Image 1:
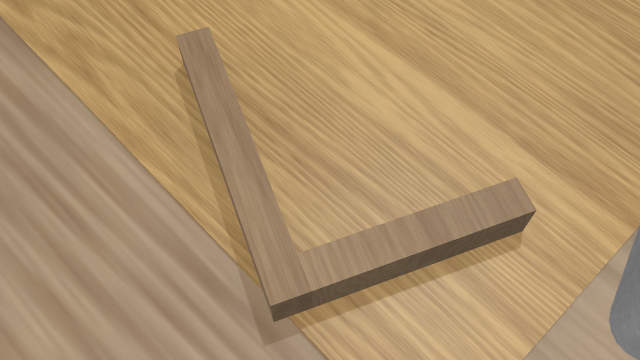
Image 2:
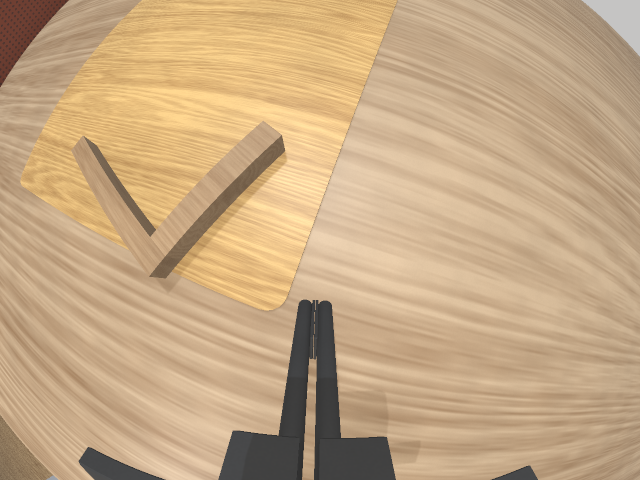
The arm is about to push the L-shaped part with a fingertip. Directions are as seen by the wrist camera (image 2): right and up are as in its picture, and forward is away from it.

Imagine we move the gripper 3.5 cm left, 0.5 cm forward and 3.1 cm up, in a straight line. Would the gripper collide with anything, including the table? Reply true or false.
false

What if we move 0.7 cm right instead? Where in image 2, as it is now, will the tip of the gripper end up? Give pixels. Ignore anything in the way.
[328, 309]
